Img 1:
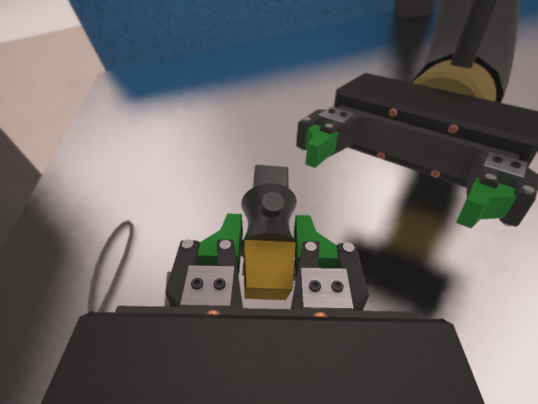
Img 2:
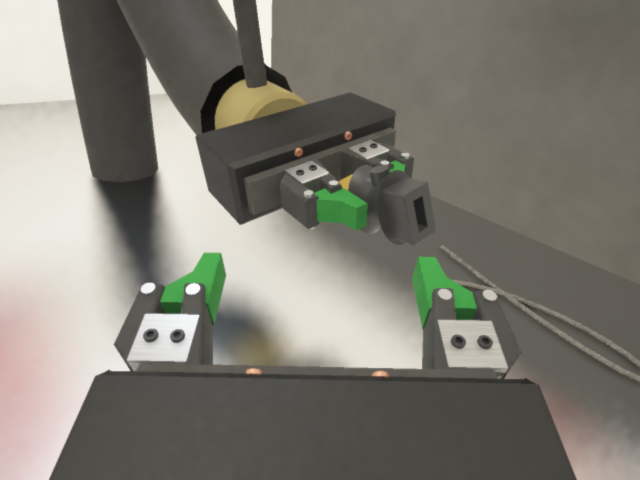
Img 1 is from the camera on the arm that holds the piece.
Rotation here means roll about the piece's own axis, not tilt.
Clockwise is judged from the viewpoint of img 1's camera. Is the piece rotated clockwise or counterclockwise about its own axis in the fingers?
clockwise
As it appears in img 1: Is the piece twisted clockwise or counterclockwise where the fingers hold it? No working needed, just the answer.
clockwise
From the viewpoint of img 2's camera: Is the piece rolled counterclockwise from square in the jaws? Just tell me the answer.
yes
